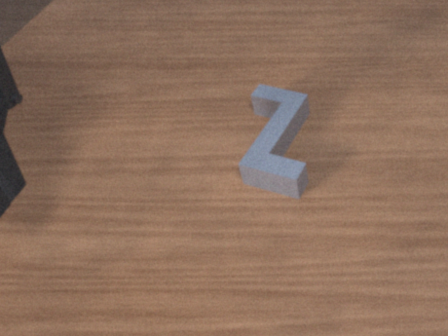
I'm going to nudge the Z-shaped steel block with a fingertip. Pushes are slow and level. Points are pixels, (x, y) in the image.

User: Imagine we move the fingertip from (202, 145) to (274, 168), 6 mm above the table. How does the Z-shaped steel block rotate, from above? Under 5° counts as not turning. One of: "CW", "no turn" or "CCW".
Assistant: CCW
